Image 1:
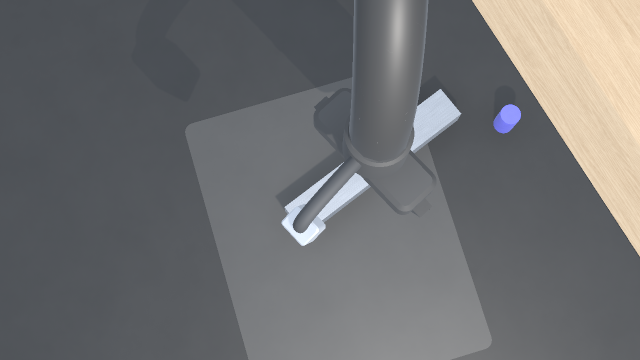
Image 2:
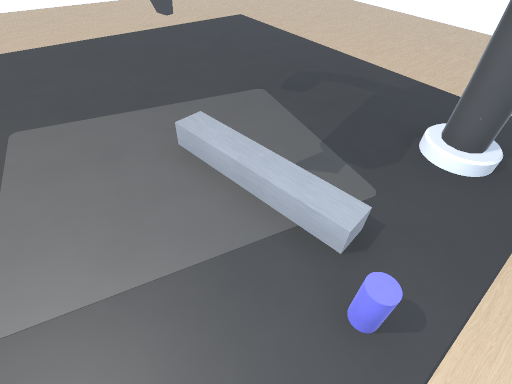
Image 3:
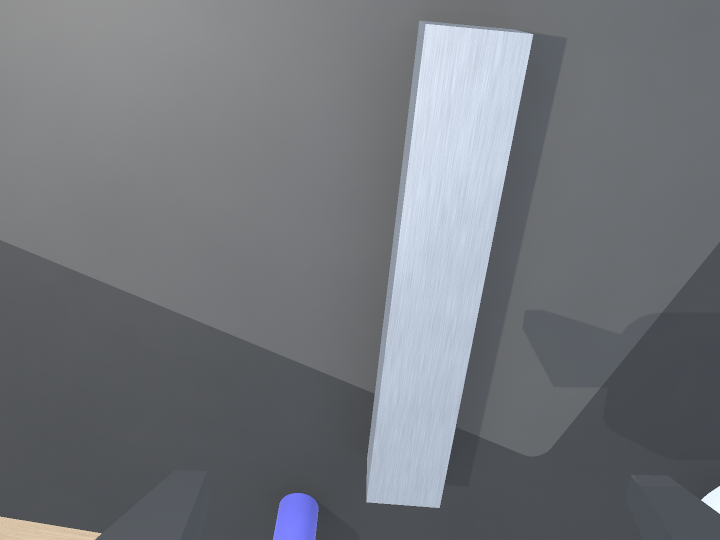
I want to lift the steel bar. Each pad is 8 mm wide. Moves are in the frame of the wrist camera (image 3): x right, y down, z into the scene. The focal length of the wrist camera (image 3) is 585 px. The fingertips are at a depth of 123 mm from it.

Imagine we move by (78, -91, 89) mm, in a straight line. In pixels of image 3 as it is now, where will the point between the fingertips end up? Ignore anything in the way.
(609, 142)

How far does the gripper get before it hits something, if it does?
All the way

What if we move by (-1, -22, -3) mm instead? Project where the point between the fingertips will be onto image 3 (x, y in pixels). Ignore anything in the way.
(416, 380)
